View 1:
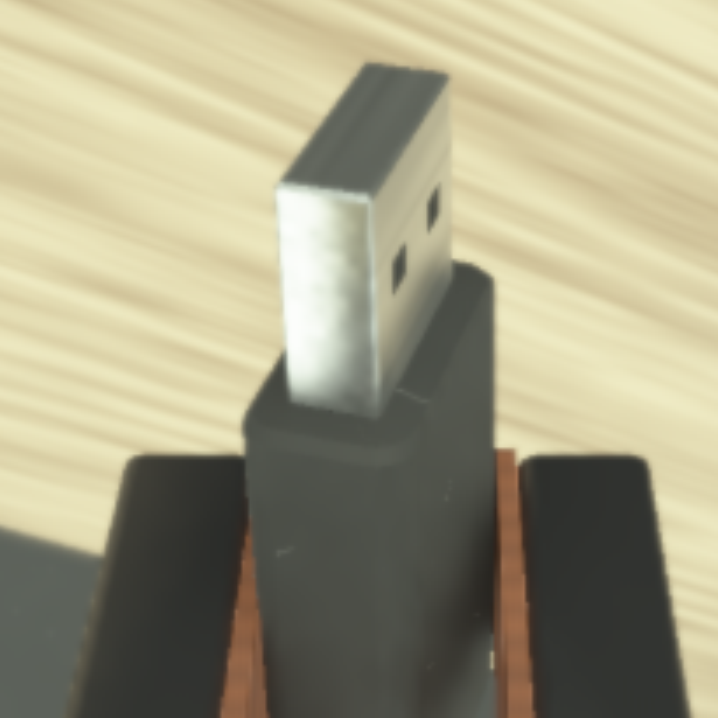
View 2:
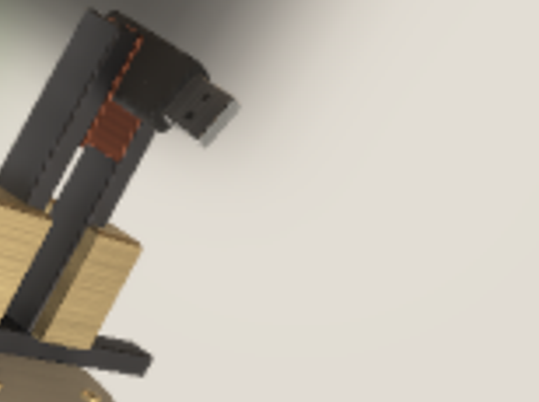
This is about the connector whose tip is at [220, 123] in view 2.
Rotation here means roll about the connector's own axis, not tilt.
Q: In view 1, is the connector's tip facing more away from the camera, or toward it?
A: Toward
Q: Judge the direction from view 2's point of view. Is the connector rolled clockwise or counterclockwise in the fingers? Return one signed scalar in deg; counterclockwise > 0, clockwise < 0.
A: -17
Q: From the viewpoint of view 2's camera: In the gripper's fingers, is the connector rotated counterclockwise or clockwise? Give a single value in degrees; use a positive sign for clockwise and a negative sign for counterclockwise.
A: 17
